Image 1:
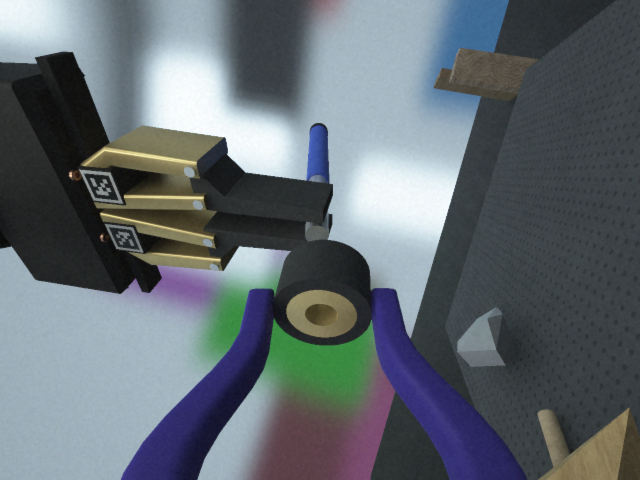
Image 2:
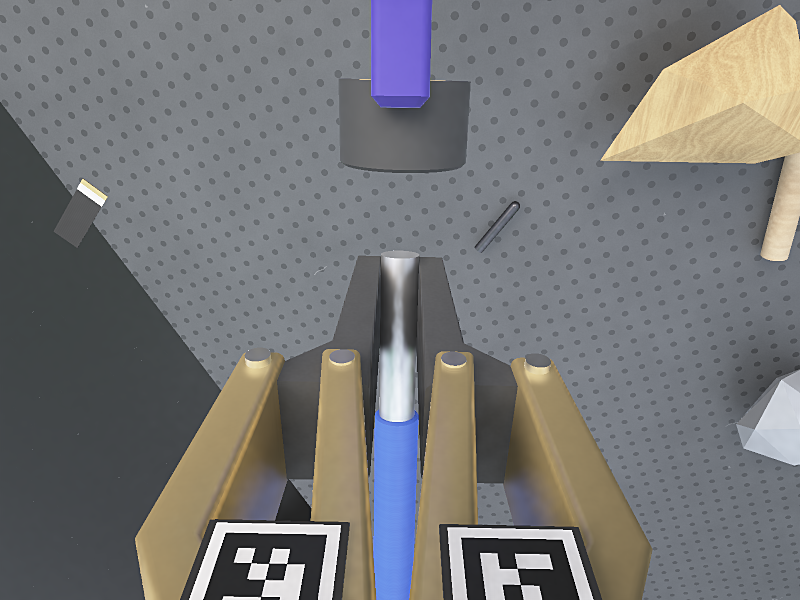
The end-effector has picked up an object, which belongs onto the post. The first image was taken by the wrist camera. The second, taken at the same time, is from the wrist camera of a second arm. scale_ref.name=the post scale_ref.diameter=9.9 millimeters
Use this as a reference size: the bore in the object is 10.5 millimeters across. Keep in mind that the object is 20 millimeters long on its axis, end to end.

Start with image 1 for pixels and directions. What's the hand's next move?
Swing the object's back end 5° right, pivoting on its leading end. Move the object 3.6 mm left. Then guide it straight on.
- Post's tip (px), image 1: (316,235)
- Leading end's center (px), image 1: (326,273)
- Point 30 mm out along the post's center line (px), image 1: (316,287)
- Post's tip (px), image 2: (400,254)
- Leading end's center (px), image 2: (402,163)
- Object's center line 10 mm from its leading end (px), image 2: (403,122)
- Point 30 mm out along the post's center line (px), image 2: (402,133)
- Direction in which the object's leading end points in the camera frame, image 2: [-0.02, 0.93, 0.37]
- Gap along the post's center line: 22.6 mm
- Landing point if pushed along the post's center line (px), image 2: (401,251)
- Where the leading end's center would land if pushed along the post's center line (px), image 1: (325,235)
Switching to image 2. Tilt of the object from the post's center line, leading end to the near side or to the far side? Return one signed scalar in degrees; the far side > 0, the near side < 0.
5
